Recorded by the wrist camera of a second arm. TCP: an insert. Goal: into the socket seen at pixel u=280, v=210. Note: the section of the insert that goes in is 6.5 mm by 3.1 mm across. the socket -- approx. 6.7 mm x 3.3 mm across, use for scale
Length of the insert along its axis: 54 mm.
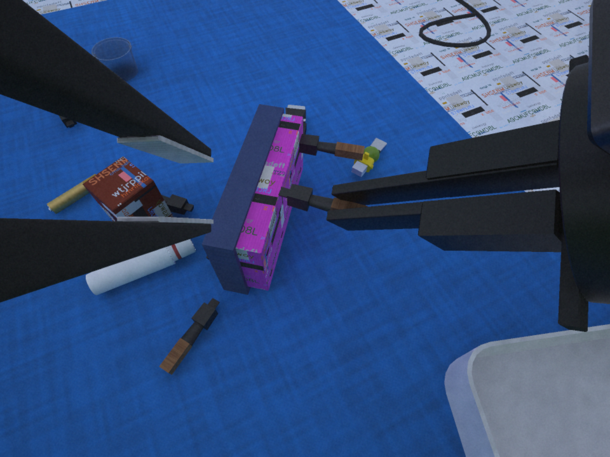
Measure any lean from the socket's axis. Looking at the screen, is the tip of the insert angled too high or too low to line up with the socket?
Too high
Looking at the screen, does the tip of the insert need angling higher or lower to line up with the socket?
Lower
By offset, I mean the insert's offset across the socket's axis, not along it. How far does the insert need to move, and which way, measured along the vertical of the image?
12 mm toward the bottom
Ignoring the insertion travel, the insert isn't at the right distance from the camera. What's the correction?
Move it farther from the camera.
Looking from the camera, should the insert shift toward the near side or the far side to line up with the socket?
Far side
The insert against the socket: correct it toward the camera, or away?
away
